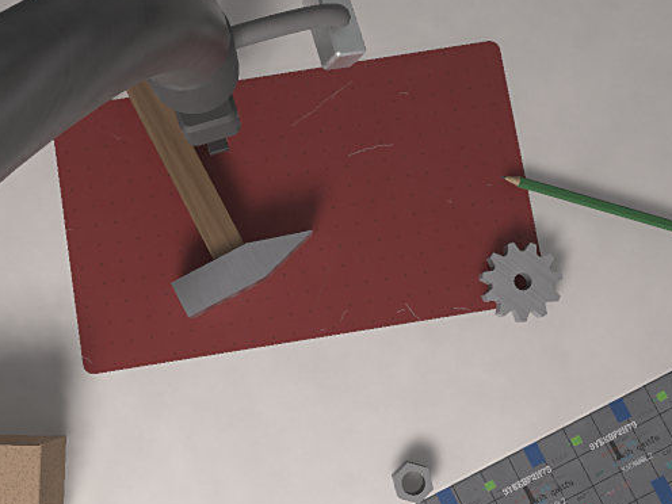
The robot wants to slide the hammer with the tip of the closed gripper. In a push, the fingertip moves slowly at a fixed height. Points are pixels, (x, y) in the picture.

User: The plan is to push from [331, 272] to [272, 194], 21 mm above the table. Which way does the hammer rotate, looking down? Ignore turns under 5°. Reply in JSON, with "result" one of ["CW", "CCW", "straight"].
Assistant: {"result": "CCW"}
